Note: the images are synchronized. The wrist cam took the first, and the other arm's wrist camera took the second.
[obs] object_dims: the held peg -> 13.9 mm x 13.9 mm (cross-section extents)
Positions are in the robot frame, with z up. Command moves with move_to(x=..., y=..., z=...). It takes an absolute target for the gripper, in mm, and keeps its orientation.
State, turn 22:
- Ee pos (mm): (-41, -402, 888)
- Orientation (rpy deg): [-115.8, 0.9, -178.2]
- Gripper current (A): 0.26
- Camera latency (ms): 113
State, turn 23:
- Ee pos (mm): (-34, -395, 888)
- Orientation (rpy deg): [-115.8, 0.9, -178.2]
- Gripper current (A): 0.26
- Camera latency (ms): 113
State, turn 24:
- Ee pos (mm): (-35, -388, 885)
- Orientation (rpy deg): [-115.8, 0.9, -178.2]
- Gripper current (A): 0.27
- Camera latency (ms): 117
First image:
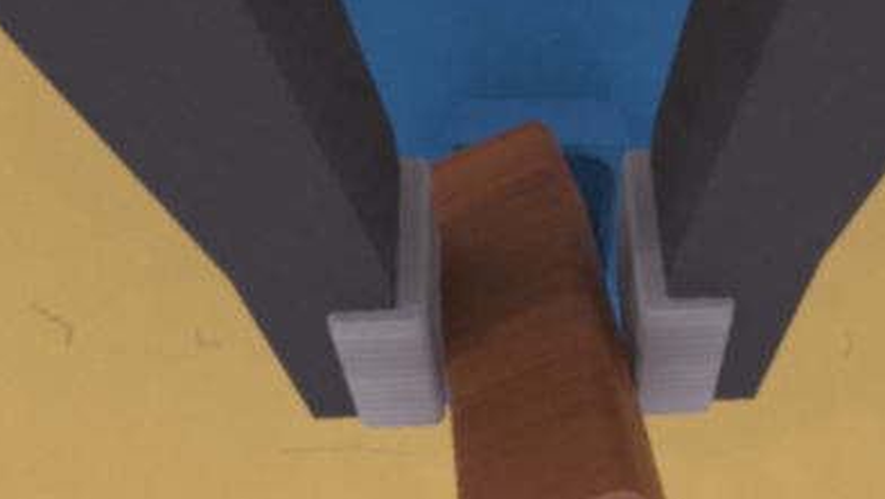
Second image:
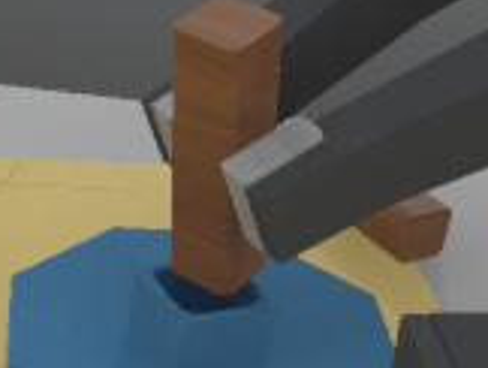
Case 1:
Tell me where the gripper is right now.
(-35, -388, 885)
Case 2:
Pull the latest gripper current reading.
0.27 A
